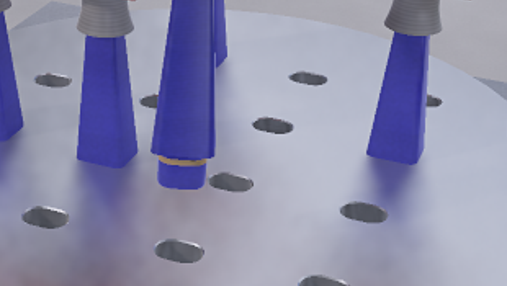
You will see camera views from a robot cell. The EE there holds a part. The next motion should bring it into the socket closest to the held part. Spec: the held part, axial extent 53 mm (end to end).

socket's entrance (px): (178, 250)
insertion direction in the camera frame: [-0.02, 0.85, 0.52]
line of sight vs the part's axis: 65°
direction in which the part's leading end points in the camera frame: [-0.06, 0.90, 0.43]
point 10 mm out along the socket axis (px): (180, 194)
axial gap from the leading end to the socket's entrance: 12 mm
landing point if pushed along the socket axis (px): (179, 251)
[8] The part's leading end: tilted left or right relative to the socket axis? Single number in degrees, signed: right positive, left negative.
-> -2
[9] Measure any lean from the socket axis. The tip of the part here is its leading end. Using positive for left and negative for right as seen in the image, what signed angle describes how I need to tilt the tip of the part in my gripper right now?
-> -2°
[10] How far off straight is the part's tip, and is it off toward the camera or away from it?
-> 6°, toward the camera
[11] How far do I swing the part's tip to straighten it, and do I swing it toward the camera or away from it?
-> 6°, away from the camera
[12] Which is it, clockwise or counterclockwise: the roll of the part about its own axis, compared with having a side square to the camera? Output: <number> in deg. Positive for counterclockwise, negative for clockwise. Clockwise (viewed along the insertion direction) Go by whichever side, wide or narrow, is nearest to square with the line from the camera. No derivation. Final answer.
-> 0
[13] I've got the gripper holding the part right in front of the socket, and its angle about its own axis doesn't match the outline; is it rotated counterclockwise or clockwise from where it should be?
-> It's rotated 20° counterclockwise from where it should be.
